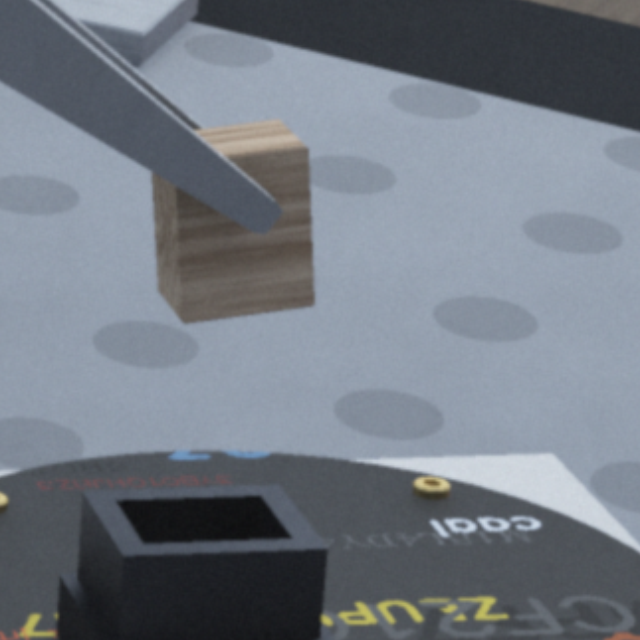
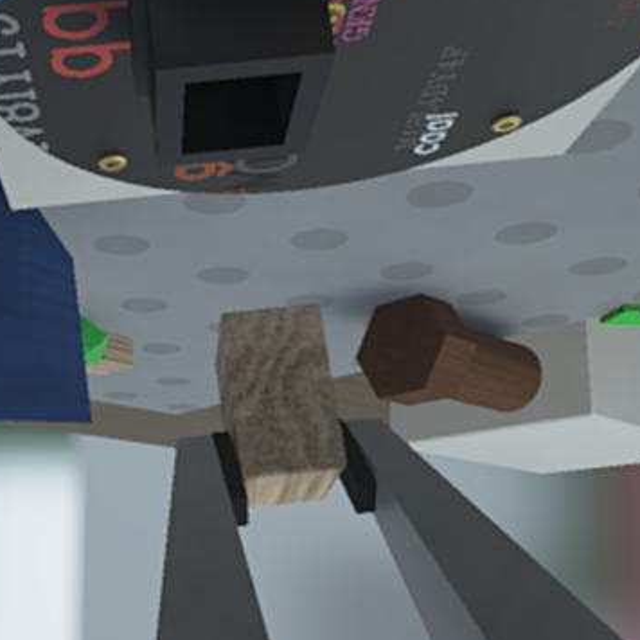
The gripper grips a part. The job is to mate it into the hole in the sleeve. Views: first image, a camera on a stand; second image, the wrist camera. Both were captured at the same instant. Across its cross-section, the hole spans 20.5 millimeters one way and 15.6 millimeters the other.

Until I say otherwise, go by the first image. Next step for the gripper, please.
Tilt the part's back end 6 degrees right, pivoting on its leading end. Shift the part 2.2 mm left. Then slide it straight in.

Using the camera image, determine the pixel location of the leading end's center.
(235, 300)

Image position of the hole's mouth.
(203, 519)

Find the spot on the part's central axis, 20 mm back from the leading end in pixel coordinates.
(229, 156)

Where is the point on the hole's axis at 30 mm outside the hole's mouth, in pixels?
(218, 308)

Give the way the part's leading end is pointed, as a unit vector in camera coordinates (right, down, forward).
[0.09, 0.94, 0.34]

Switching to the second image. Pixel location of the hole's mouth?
(237, 116)

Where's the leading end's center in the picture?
(263, 333)

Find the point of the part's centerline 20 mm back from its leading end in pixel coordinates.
(284, 473)

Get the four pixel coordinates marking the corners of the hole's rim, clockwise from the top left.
(184, 82), (303, 71), (284, 145), (181, 155)

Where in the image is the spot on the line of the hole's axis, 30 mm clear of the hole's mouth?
(264, 321)

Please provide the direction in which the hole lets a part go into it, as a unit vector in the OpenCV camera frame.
[-0.11, -0.98, 0.16]

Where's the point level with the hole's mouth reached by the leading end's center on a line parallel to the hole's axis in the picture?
(237, 124)

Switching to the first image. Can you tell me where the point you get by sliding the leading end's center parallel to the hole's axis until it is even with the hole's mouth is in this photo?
(219, 518)
